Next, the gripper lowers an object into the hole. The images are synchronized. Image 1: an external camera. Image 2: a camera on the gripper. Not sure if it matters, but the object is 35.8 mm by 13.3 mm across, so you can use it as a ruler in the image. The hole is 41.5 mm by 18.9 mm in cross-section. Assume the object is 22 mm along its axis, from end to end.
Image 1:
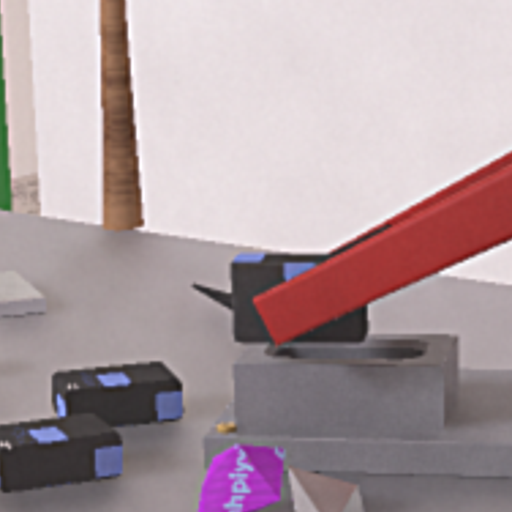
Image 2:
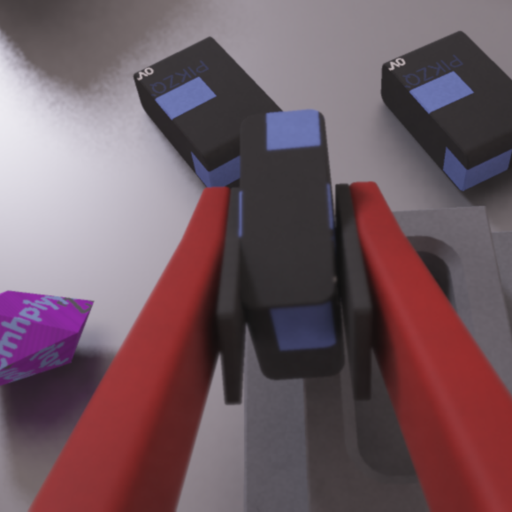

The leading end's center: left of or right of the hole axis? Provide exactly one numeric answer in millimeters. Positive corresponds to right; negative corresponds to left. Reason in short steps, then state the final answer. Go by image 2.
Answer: Leading end at [299, 281], hole at [407, 348]
Gap along the axis ≈ 7.5 mm
Pushed straight in, it lands at [301, 304]
Its miss has a component of 106.4 px left
Scale that way ≈ 5.91 px/mm
Offset = 106.4 / 5.91 = 18.0 mm
=> -18.0
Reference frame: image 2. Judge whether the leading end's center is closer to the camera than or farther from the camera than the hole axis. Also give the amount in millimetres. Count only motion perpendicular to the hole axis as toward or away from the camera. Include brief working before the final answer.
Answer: Image 2: leading end at [299, 281], hole at [407, 348]
Image 1: leading end at [301, 336], hole at [346, 348]
Let g be the gap along the axis, d the offset away from image 2's camera, and s the offset to the right in image 2
s ≈ -18.0 mm
In image 2 it looks 8.6 mm out along the axis: 0.47 g + 0.88 d + 0.12 s = 8.6
In image 1 it looks 3.5 mm out along the axis: 0.97 g + 0.06 d + 0.24 s = 3.5
Solving: g = 7.6 mm, d = 8.2 mm
=> Farther, 8.2 mm
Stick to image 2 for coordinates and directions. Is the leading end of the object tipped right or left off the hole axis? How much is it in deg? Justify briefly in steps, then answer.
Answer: Leading end at [299, 281]
20 mm back along its center line: [286, 208]
If it were straight, that would be at [292, 208]
The difference has a component of 6.3 px left
At about 6.79 px/mm, that's 6.3 / 6.79 = 0.9 mm
Its back end leans asin(0.9 / 20) = 3° that way, so its leading end points right
=> Right, 3 deg
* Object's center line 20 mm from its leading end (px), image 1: [298, 265]
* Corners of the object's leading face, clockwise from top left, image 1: [241, 329], [370, 330], [362, 344], [232, 343]
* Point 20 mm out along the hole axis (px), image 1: [345, 278]
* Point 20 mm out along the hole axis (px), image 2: [415, 284]
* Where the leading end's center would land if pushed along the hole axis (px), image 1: [301, 363]
